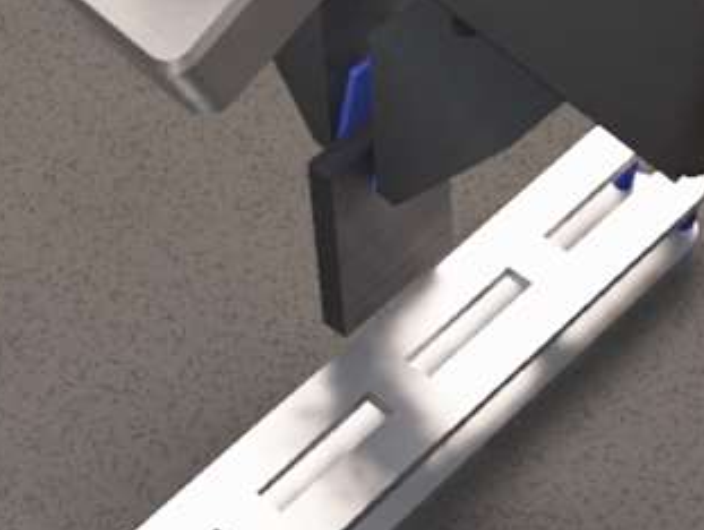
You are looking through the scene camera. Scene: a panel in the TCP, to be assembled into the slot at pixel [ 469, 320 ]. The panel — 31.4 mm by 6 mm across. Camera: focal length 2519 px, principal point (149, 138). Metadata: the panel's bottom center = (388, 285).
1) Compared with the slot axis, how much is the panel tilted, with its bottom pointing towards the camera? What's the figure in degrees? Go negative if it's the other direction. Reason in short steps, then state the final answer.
Bottom at (388, 285)
20 mm back along its center line: (383, 213)
If it were straight, that would be at (394, 220)
The difference has a component of 6.3 px further from the camera
At about 4.06 px/mm, that's 6.3 / 4.06 = 1.6 mm
Its upper end leans asin(1.6 / 20) = 5° that way, so its bottom points nearer to the camera
=> 5
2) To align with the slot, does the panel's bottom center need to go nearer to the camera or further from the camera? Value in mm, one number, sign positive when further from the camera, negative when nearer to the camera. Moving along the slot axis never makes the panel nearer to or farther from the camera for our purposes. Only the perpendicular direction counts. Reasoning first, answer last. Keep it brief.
Bottom at (388, 285), slot at (469, 320)
Gap along the axis ≈ 4.9 mm
Pushed straight in, it lands at (387, 300)
Its miss has a component of 11.2 px further from the camera
Scale that way ≈ 4.04 px/mm
Offset = 11.2 / 4.04 = 2.8 mm
=> -2.8
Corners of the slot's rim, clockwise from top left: (403, 359), (508, 264), (535, 283), (429, 378)
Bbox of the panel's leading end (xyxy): [323, 233, 453, 338]
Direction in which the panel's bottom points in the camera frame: [0.11, 0.72, 0.68]
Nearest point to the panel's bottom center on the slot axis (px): (471, 305)
